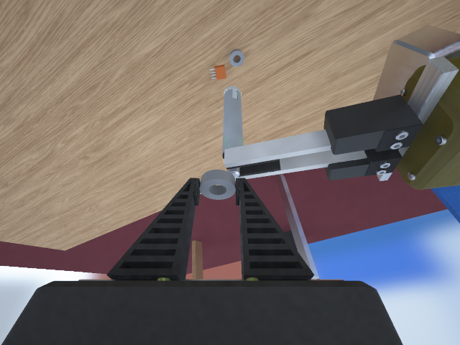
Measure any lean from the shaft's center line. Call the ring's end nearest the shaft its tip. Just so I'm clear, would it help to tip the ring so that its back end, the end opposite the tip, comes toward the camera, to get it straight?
No

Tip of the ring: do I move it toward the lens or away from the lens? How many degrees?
Toward the lens, 6°

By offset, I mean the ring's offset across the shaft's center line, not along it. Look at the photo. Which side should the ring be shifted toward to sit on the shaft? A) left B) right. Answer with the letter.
B
